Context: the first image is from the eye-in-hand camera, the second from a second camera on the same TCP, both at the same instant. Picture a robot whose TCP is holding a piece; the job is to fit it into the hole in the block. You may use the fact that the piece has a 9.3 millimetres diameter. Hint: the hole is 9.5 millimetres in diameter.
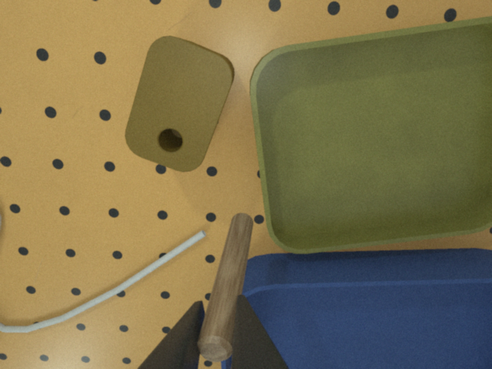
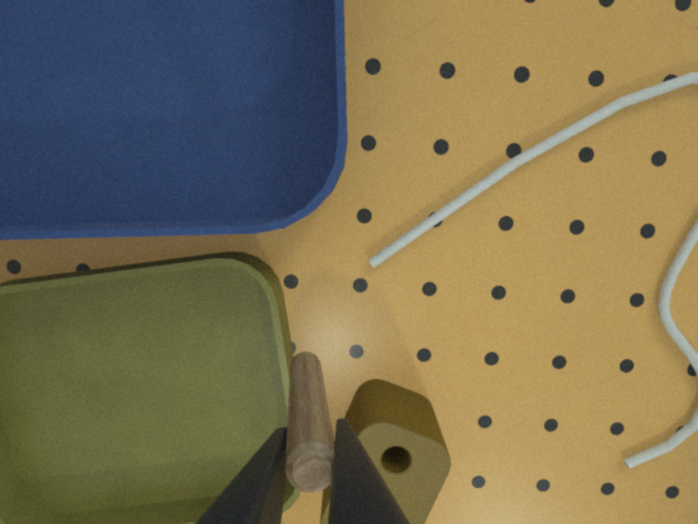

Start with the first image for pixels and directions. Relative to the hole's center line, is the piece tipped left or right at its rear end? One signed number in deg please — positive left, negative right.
5
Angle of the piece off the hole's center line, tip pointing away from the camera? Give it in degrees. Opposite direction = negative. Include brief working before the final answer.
If it were straight, the piece would be seen about 26° from end-on
It's seen about 32° from end-on
Its rear end leans 32 - 26 = 6° away from the camera, so its tip points toward the camera
Final answer: -6
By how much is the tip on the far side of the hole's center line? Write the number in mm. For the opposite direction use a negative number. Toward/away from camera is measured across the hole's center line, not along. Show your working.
The first image: tip at [242, 220], hole at [170, 140]
The second image: tip at [305, 365], hole at [396, 460]
Let g be the gap along the axis, d the offset away from the first image's camera, and s the offset to the right in the first image
s ≈ 36.8 mm
In the first image it looks 6.0 mm out along the axis: 0.3 g + 0.86 d - 0.42 s = 6.0
In the second image it looks -29.9 mm out along the axis: 0.53 g - 0.76 d - 0.37 s = -29.9
Solving: g = 3.4 mm, d = 23.8 mm
Final answer: 23.8
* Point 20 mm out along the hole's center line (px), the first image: [158, 154]
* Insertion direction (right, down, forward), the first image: [-0.01, -0.35, 0.94]
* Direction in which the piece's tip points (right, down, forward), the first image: [0.11, -0.43, 0.90]
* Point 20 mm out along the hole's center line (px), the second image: [402, 501]
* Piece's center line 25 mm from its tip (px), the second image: [307, 393]
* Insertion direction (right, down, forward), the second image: [0.01, -0.17, 0.99]
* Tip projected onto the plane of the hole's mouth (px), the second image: [306, 361]
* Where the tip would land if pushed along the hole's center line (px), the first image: [242, 217]
